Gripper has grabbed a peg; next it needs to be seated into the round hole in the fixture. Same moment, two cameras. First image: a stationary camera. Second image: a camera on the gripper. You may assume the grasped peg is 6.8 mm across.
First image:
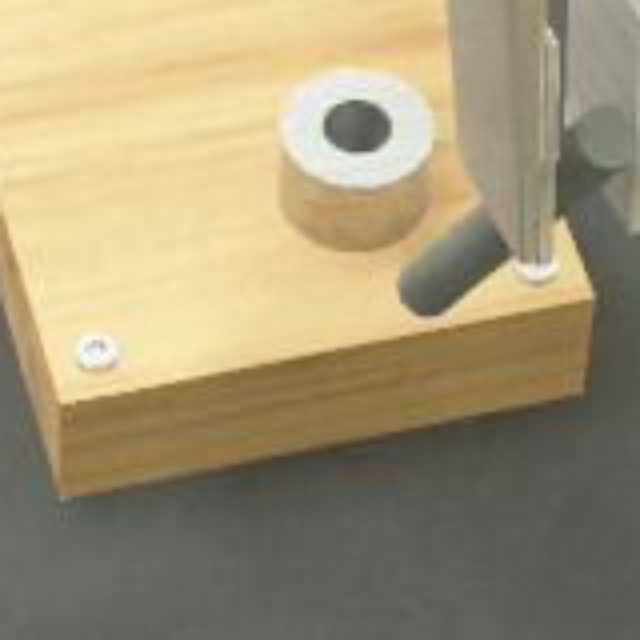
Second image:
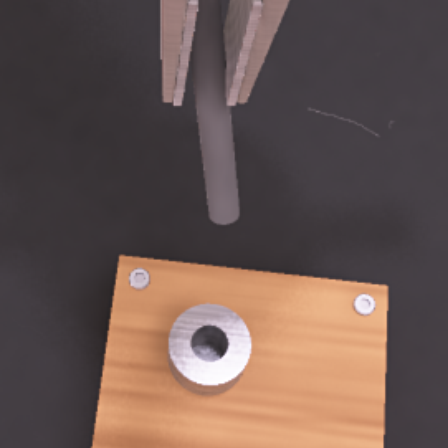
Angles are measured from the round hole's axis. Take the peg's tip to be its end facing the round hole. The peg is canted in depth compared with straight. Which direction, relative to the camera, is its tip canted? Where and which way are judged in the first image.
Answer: Away from the camera
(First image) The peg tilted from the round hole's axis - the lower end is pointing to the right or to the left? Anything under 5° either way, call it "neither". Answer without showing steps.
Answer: left
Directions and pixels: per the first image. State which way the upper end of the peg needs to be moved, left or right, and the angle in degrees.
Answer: Left, 17 degrees
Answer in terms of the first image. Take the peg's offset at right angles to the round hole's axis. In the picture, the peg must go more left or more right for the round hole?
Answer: More left
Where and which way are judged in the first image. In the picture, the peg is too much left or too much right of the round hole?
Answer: Too much right
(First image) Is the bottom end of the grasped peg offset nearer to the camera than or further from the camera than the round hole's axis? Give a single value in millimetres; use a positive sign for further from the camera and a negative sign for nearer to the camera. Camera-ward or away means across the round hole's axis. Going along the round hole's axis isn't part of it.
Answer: -26.8
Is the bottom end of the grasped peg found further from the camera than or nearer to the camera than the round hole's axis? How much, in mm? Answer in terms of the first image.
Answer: nearer, 26.8 mm
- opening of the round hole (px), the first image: [357, 126]
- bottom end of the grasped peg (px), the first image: [425, 288]
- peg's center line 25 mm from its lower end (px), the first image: [501, 225]
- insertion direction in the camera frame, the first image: [-0.05, 0.64, 0.77]
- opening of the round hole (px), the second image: [209, 343]
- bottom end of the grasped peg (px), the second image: [224, 213]
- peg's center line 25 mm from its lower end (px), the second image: [215, 125]
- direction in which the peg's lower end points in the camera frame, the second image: [0.12, 0.74, 0.66]
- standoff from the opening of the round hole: 5.2 mm
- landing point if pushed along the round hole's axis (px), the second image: [222, 222]
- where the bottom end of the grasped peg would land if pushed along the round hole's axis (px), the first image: [423, 316]
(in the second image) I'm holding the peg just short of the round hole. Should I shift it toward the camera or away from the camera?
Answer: I should shift it toward the camera.
